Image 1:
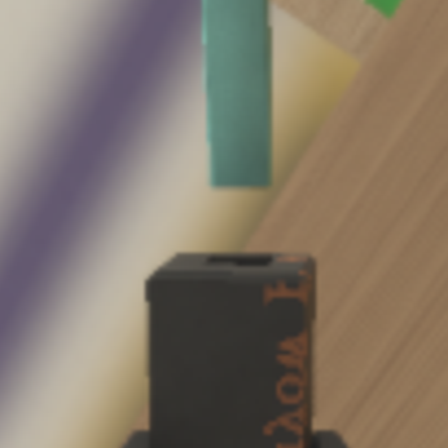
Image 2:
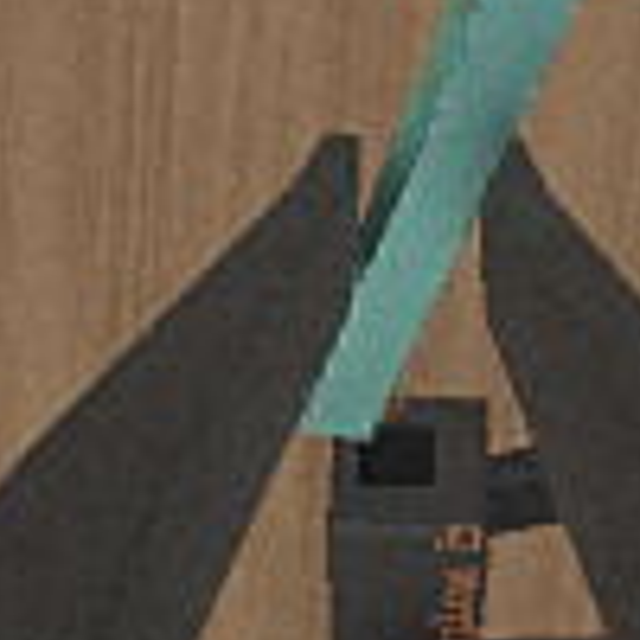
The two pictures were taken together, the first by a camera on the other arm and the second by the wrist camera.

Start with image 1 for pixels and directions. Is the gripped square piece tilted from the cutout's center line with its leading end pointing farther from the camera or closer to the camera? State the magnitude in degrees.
16° farther
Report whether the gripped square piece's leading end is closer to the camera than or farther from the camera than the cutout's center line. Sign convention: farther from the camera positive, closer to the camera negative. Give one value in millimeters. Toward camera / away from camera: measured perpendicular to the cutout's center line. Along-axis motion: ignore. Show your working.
Image 1: leading end at x=241, y=178, cutout at x=240, y=260
Image 2: leading end at x=334, y=407, cutout at x=396, y=455
Let g be the gap along the axis, d the offset away from image 1's camera, and s the offset to the right in image 1
s ≈ 0.2 mm
In image 1 it looks 11.8 mm out along the axis: 0.99 g + 0.14 d = 11.8
In image 2 it looks -7.7 mm across the axis (right is positive): -0.99 d - 0.12 s = -7.7
Solving: g = 10.8 mm, d = 7.8 mm
Answer: 7.8
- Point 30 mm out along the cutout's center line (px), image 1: x=240, y=34
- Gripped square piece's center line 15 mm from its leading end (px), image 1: x=238, y=72
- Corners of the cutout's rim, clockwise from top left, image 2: x=360, y=423, x=435, y=426, x=433, y=487, x=357, y=485
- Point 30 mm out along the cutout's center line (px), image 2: x=399, y=301
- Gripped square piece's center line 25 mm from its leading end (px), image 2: x=391, y=276
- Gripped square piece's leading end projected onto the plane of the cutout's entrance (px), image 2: x=336, y=458
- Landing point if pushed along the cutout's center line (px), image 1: x=241, y=252
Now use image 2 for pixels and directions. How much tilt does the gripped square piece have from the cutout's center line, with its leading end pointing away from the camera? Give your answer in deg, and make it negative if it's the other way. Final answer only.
0
